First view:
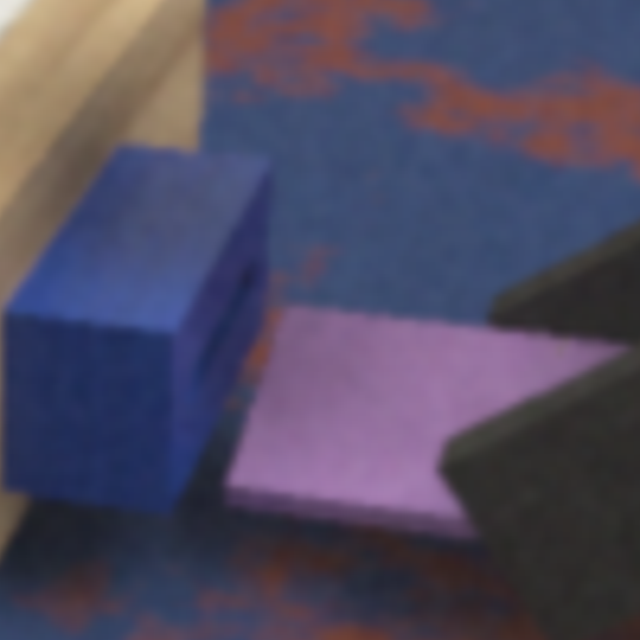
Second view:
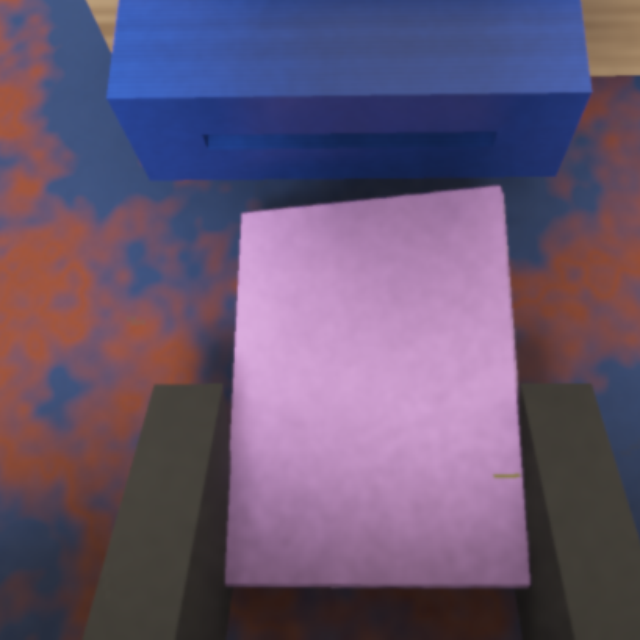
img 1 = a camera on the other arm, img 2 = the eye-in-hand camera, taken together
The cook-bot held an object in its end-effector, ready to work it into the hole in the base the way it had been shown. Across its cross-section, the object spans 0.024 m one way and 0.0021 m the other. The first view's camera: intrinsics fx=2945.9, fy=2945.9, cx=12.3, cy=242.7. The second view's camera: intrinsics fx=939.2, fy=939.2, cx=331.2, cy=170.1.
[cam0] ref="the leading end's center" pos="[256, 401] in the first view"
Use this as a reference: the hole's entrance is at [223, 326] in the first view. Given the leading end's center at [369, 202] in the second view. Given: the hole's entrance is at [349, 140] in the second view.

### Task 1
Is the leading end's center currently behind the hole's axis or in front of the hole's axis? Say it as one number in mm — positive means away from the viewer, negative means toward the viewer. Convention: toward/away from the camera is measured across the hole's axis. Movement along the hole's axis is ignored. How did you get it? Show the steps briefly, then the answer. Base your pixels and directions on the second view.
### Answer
The second view: leading end at [369, 202], hole at [349, 140]
The first view: leading end at [256, 401], hole at [223, 326]
Let g be the gap along the axis, d the offset away from the second view's camera, and s the offset to the right in the second view
s ≈ 1.7 mm
In the second view it looks 5.6 mm out along the axis: 0.89 g + 0.45 d - 0.01 s = 5.6
In the first view it looks 5.9 mm across the axis (down is positive): 0.91 d - 0.41 s = 5.9
Solving: g = 2.6 mm, d = 7.2 mm
=> 7.2
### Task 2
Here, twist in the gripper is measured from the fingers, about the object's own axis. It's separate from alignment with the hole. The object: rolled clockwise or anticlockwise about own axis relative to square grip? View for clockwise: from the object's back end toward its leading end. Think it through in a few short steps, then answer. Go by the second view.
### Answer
Across its leading end, its midline runs from [246, 215] to [501, 188]
Square in the fingers, that would run from [238, 203] to [501, 201]
So it's rolled about 14° anticlockwise
=> Anticlockwise
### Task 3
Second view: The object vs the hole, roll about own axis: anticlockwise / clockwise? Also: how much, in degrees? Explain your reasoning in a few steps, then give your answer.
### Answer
Across its leading end, its midline runs from [246, 215] to [501, 188]
Matched to the hole, that would run from [238, 203] to [501, 201]
So it's rolled about 14° anticlockwise
=> 14° anticlockwise
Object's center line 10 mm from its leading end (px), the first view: [373, 416]
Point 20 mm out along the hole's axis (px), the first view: [464, 356]
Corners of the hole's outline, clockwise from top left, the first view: [254, 254], [253, 284], [189, 405], [190, 373]
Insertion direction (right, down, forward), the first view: [-0.96, -0.11, 0.25]
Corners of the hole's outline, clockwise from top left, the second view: [202, 134], [497, 131], [493, 146], [207, 149]
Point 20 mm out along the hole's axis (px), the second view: [349, 375]
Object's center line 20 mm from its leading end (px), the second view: [371, 427]
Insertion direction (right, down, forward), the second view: [0.01, -0.91, 0.42]
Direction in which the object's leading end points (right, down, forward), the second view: [0.01, -0.91, 0.42]
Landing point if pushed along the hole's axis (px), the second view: [369, 175]
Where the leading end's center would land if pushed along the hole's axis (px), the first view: [225, 397]
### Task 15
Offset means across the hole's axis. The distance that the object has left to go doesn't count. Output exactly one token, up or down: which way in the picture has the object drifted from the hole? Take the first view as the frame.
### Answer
down
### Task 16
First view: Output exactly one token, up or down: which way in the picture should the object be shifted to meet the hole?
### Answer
up
